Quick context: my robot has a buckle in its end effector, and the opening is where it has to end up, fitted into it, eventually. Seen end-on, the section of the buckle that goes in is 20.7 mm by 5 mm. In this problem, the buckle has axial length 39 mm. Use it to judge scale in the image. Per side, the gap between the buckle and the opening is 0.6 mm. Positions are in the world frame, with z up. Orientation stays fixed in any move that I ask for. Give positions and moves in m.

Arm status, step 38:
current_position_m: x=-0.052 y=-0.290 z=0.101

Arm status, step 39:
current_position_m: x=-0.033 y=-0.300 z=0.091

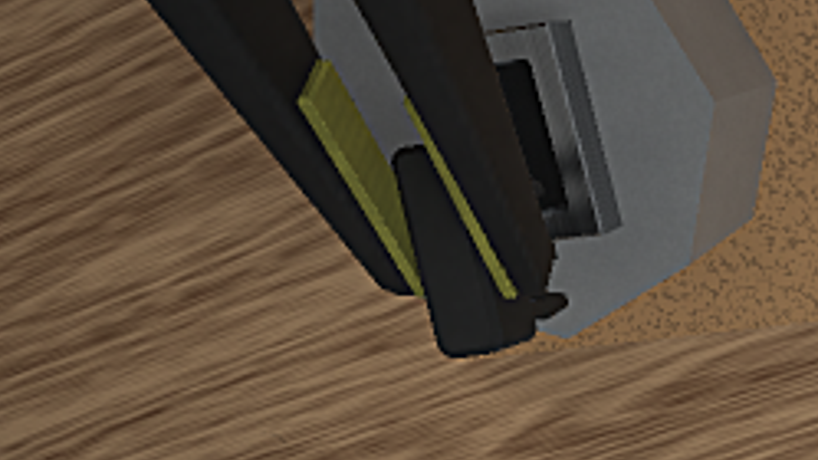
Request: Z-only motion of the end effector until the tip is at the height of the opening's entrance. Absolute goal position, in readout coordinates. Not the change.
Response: x=-0.033 y=-0.300 z=0.089

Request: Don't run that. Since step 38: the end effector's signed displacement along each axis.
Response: x=0.019 y=-0.010 z=-0.010

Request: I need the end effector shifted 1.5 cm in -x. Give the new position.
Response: x=-0.048 y=-0.300 z=0.091
